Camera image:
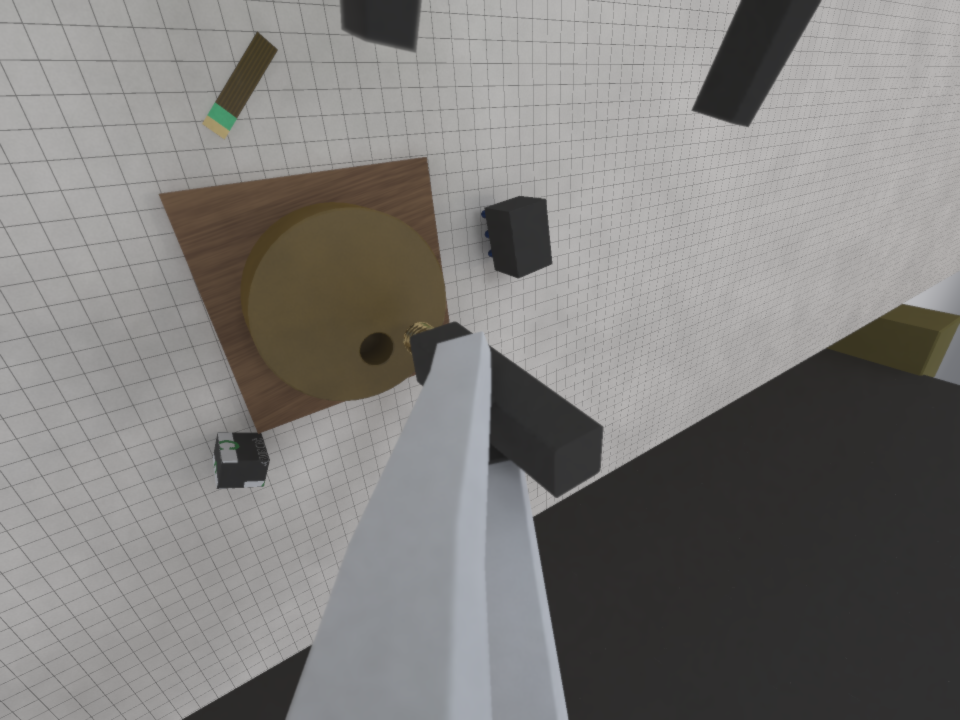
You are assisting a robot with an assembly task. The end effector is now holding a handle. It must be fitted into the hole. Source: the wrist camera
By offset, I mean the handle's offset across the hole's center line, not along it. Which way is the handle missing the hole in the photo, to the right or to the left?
It's missing it to the right.

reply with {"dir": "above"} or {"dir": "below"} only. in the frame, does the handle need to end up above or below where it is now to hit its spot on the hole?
{"dir": "below"}

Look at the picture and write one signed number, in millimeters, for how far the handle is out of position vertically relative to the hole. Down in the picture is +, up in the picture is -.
-10 mm

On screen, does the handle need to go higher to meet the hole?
No
